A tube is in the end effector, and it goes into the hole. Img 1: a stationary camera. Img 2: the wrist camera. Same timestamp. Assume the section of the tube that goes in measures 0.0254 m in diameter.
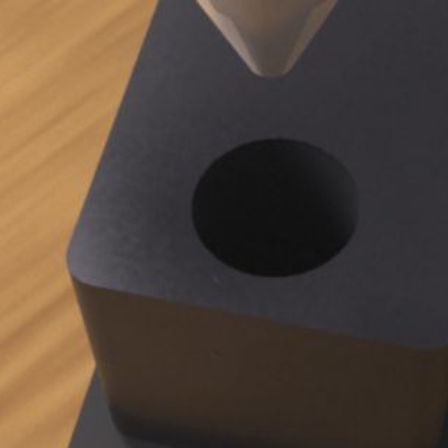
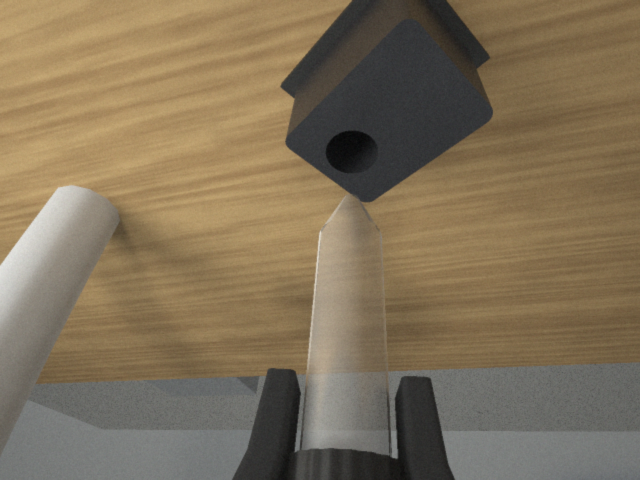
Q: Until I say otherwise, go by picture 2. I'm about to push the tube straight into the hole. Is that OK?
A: Yes. It's lined up and straight, so slide it straight in.
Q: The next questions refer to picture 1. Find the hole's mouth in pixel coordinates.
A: x=275, y=205
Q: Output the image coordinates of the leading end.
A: x=271, y=59
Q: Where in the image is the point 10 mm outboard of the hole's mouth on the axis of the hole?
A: x=274, y=167
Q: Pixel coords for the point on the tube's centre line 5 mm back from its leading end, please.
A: x=270, y=33
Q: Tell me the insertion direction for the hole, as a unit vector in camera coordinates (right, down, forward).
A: [0.05, 0.48, 0.88]
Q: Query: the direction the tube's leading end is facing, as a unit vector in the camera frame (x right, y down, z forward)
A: [0.05, 0.48, 0.88]
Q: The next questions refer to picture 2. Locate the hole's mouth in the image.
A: x=351, y=153
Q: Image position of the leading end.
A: x=351, y=199
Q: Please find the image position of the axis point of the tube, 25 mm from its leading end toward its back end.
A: x=350, y=242
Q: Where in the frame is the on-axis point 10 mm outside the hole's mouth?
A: x=351, y=165
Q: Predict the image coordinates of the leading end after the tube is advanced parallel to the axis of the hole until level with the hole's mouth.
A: x=352, y=152
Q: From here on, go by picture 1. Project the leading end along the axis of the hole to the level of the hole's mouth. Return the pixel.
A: x=275, y=203
